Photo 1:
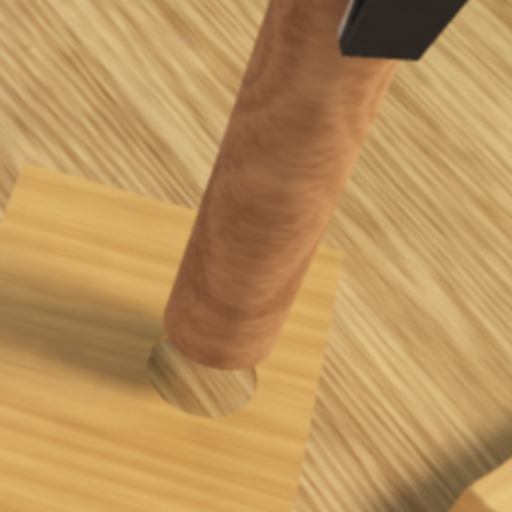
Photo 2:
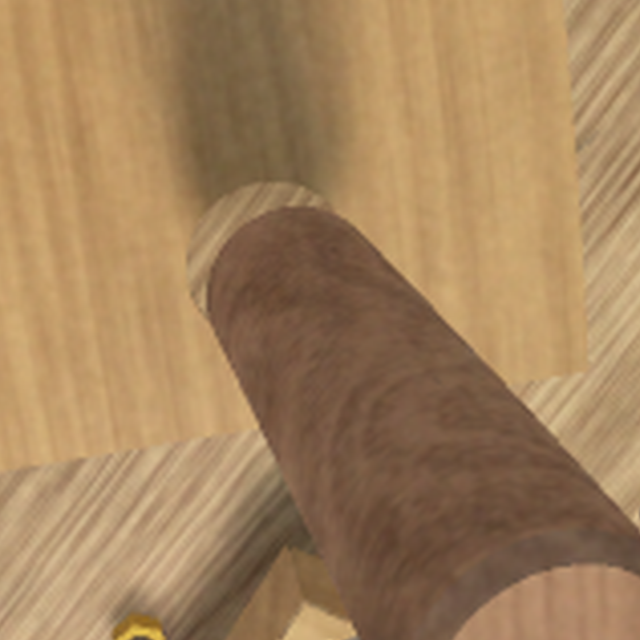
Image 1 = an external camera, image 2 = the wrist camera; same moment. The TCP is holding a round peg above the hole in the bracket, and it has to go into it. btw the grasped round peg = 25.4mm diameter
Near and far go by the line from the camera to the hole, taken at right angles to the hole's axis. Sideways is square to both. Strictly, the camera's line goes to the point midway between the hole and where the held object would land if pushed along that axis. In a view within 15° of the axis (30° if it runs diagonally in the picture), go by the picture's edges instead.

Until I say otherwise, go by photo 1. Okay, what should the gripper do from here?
Tilt the round peg's tail end 2° nearer to the camera, pivoting on its leading end. Shift the round peg 1 mm nearer to the camera. Then slide it straight in.
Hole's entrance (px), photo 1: (202, 372)
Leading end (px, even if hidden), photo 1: (217, 332)
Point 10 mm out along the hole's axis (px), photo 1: (213, 346)
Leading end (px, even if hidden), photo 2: (292, 289)
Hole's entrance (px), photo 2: (270, 264)
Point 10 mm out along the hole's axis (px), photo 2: (280, 284)
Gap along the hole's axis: 14 mm
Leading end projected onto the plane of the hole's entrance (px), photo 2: (277, 261)
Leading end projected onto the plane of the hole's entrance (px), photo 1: (202, 368)
